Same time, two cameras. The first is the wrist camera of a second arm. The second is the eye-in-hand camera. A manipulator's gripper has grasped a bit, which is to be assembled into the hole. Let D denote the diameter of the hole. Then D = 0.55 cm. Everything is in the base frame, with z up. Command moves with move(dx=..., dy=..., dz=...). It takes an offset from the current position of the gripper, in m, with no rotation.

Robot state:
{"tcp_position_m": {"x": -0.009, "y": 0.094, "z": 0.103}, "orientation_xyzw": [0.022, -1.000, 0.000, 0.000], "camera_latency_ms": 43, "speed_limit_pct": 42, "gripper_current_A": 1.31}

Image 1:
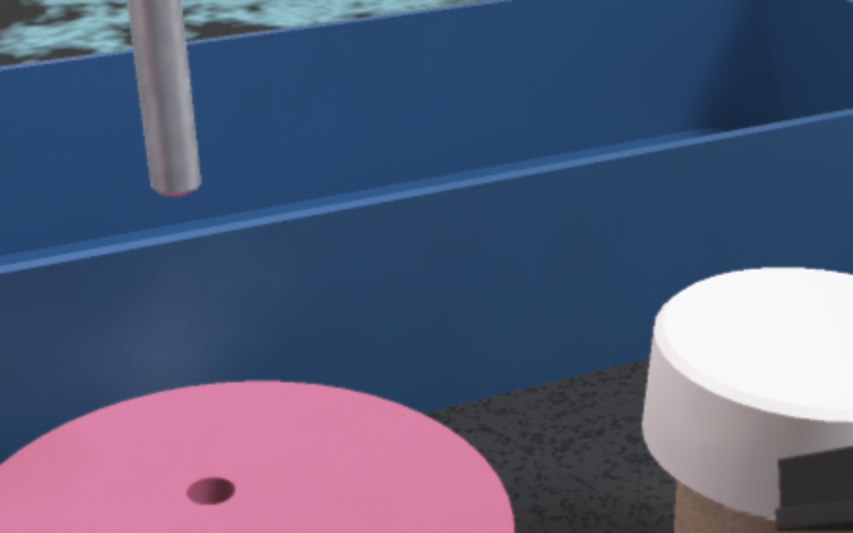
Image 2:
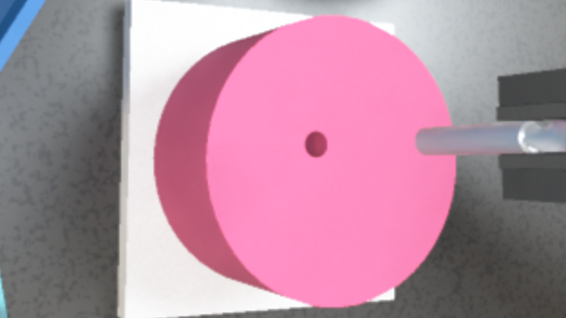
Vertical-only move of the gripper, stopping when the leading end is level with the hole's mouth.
move(dx=0.000, dy=0.000, dz=-0.035)
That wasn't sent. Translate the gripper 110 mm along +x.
move(dx=0.110, dy=0.000, dz=0.000)
